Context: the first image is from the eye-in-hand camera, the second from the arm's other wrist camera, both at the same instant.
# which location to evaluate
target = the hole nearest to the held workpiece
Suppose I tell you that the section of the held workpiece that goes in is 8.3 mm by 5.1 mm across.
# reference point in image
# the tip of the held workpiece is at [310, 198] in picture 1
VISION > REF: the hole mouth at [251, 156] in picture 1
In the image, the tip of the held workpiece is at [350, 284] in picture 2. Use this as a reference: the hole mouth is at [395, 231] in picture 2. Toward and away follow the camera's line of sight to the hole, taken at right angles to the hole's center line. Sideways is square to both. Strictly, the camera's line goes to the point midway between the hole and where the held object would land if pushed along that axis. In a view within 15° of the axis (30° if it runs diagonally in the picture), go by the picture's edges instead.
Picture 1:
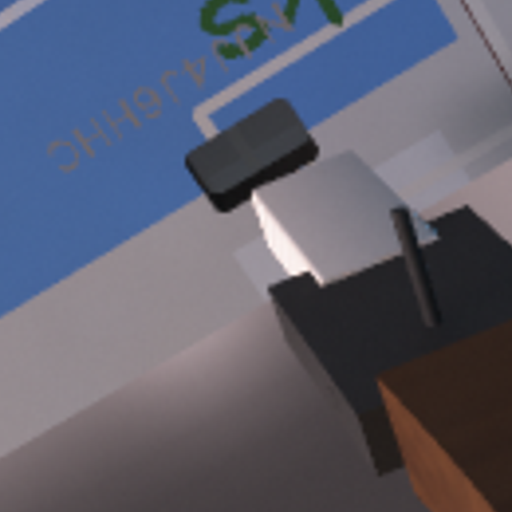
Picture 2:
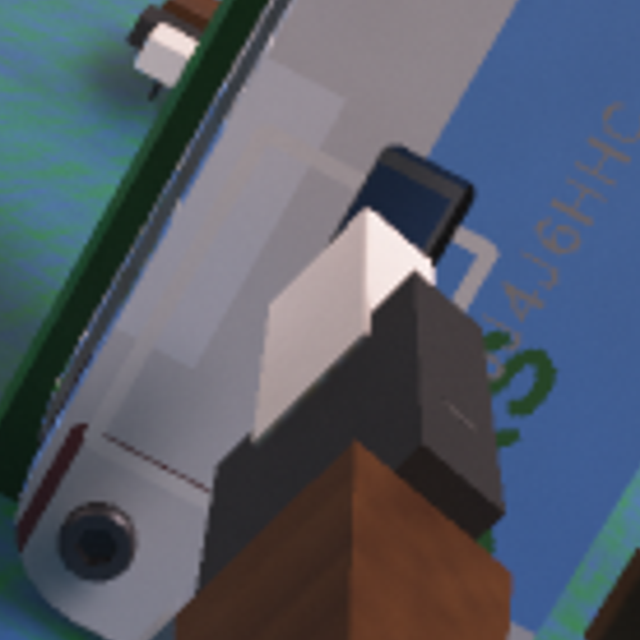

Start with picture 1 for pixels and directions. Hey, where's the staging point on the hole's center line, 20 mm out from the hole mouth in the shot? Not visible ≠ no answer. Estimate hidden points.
[293, 266]
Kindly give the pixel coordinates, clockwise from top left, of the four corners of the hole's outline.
[179, 157], [284, 93], [323, 155], [220, 217]
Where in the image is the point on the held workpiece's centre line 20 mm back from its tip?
[397, 299]
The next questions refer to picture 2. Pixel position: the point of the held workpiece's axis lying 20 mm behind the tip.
[345, 435]
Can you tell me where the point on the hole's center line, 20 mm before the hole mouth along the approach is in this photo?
[424, 321]
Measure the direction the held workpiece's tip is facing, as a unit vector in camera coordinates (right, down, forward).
[0.11, -0.27, 0.96]
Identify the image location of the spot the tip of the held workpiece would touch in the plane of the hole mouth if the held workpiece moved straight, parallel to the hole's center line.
[343, 252]
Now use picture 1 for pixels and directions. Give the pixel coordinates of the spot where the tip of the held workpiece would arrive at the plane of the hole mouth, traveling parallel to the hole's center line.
[293, 159]
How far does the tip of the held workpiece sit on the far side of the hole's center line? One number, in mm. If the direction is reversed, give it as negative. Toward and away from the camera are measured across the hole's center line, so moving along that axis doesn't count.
2
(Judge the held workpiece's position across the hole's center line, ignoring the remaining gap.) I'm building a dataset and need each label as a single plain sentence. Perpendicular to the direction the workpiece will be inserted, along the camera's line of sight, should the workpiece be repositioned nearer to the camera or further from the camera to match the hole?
It should be repositioned nearer to the camera.
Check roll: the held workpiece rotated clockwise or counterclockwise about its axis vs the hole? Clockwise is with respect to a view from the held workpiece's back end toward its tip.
clockwise
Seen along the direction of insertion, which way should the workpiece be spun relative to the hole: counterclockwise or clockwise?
It should be spun counterclockwise.
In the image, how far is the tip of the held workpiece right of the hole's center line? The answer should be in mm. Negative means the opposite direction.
3
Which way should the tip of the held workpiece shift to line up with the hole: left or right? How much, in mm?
3 mm left
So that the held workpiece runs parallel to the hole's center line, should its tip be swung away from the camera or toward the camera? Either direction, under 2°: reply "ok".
ok
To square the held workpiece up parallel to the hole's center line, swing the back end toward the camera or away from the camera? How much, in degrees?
1° away
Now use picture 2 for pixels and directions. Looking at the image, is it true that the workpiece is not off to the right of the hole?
Yes
